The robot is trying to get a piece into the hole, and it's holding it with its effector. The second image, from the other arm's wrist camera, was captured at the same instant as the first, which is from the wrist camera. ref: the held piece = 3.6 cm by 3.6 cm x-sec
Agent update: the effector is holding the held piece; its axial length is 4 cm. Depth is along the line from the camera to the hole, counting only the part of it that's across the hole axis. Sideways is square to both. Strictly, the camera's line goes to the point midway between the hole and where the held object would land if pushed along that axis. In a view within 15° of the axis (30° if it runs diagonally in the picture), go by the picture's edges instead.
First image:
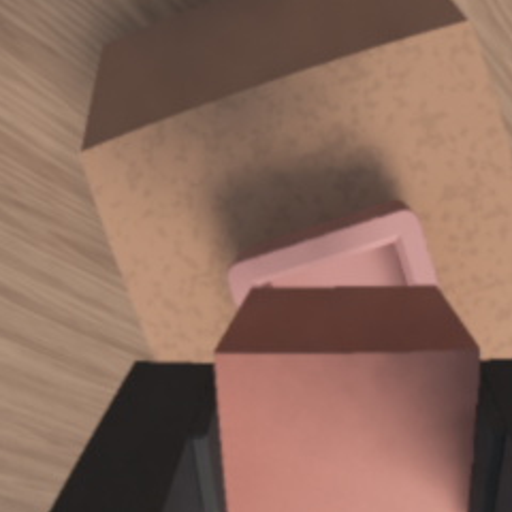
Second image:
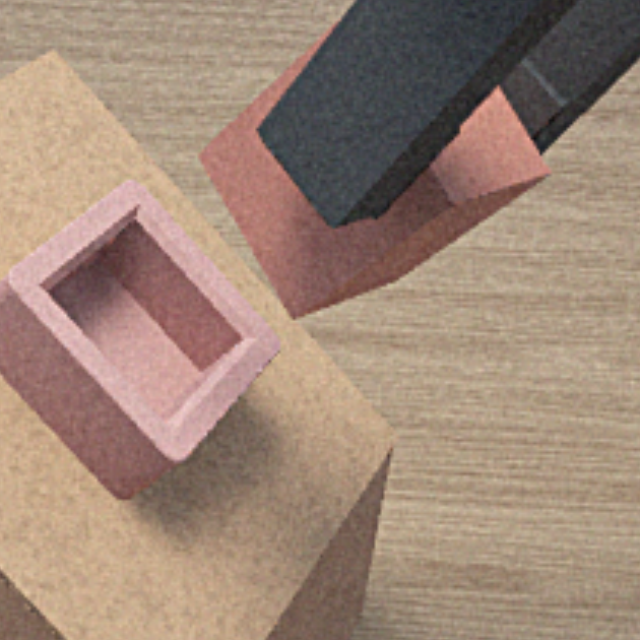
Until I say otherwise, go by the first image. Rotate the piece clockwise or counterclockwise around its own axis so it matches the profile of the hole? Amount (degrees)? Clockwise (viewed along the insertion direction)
Counterclockwise, 17.4 degrees
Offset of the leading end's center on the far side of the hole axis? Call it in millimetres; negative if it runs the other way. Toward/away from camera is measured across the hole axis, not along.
-5.4
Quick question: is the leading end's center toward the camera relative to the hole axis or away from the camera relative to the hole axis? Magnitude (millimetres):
Toward, 5.4 mm
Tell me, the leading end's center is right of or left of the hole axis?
Left
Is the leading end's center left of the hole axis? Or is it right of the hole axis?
Left
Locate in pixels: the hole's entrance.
x=348, y=329
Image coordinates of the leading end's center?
x=344, y=373
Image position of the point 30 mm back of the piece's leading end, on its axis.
x=347, y=440
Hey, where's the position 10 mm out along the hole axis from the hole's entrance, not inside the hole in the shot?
x=349, y=341
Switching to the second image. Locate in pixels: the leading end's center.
x=300, y=221
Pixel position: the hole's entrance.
x=155, y=312
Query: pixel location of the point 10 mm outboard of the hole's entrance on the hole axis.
x=180, y=289
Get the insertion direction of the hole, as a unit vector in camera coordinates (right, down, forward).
[-0.55, 0.42, 0.72]
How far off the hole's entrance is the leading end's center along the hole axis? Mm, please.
44.4 mm
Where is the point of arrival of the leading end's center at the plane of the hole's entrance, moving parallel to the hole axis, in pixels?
x=172, y=330
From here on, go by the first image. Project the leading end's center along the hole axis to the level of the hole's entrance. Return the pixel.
x=341, y=311
